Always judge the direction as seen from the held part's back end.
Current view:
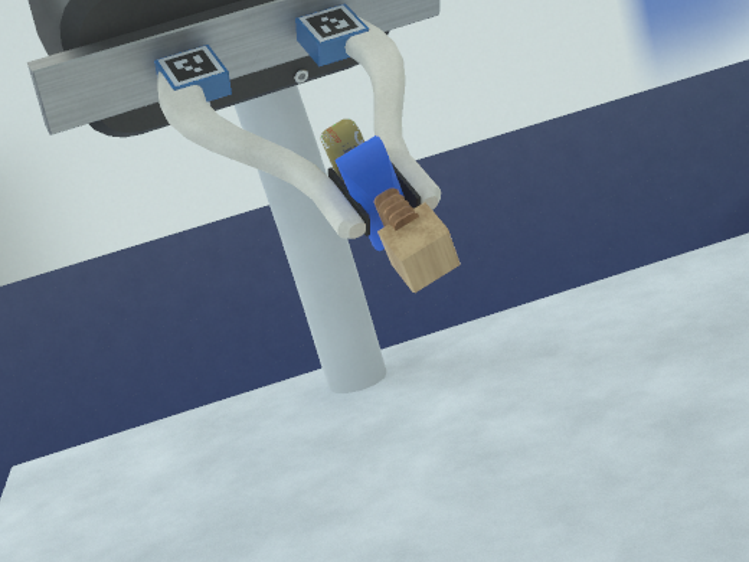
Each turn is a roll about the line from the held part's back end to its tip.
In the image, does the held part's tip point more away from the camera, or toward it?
Toward
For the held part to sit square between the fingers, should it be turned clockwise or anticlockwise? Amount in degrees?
16° anticlockwise
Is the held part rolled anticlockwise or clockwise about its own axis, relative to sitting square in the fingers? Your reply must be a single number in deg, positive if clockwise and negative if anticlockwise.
16
